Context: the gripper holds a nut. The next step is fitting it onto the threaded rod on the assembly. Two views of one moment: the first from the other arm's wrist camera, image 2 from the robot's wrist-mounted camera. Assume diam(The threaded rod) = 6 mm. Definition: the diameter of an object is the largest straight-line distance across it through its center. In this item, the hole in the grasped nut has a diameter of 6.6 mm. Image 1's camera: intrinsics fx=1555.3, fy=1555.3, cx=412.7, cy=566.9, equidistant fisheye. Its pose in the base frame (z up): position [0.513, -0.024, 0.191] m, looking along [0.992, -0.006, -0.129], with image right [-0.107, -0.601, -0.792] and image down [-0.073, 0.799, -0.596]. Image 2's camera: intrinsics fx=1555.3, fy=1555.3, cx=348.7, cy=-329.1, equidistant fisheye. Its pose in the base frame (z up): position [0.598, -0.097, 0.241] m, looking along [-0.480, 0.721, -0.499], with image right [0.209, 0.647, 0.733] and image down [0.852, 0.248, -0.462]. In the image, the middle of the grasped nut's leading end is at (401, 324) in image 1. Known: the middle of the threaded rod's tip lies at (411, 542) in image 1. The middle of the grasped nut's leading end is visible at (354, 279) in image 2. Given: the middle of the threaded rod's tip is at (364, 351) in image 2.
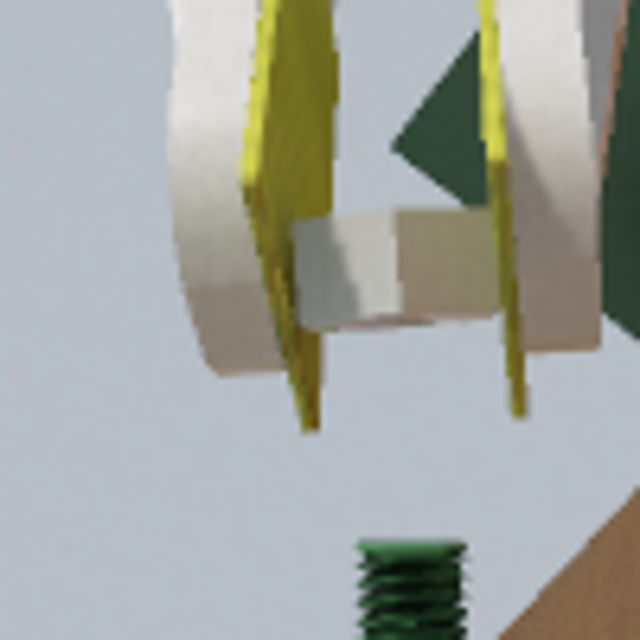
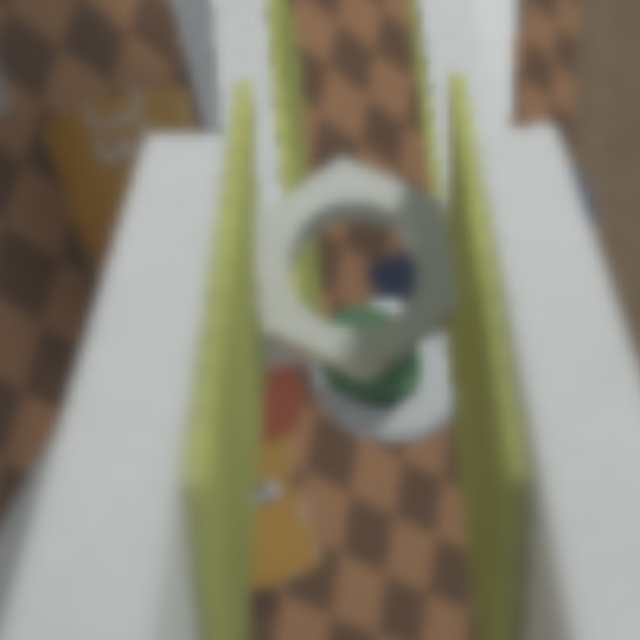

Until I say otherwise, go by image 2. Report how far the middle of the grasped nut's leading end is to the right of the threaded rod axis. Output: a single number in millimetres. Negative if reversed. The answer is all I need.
0.1

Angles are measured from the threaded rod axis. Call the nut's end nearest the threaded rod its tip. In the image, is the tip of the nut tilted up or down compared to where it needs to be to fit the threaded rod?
down

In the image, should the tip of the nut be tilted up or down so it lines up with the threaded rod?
up

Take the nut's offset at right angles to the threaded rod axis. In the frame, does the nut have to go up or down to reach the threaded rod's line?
It has to go down in the frame.

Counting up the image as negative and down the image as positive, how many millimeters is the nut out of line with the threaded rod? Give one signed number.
-3.2 mm
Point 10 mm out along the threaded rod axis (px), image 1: (411, 345)
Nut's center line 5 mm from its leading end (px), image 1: (394, 222)
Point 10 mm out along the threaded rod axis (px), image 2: (353, 340)
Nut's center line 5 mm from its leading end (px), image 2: (354, 264)
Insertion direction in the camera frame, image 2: [0.07, 0.48, 0.88]
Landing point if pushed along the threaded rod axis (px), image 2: (366, 298)
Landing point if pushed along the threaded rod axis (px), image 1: (402, 546)
